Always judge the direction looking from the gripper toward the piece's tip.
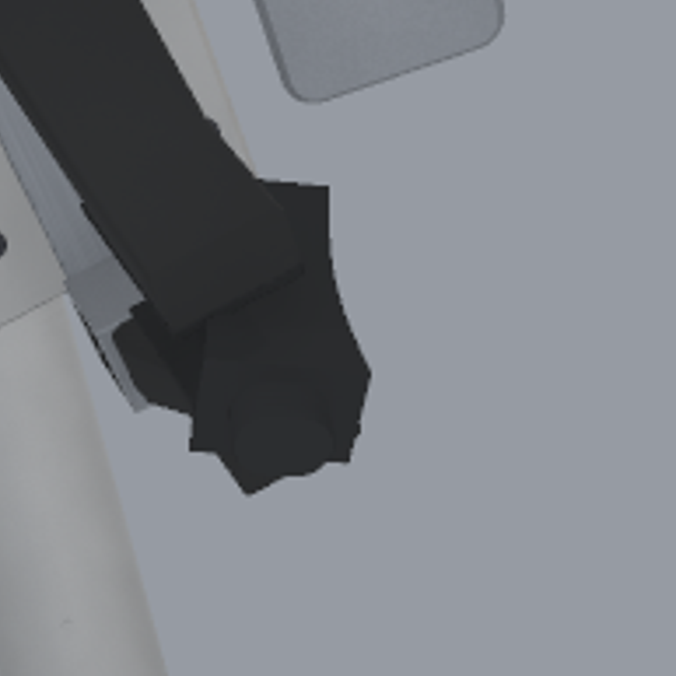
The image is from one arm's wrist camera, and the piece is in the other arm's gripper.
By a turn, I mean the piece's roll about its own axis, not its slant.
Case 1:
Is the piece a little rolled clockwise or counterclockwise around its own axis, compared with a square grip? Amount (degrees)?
counterclockwise, 27 degrees
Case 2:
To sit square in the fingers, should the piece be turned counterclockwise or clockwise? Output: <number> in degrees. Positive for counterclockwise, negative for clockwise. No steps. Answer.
-27
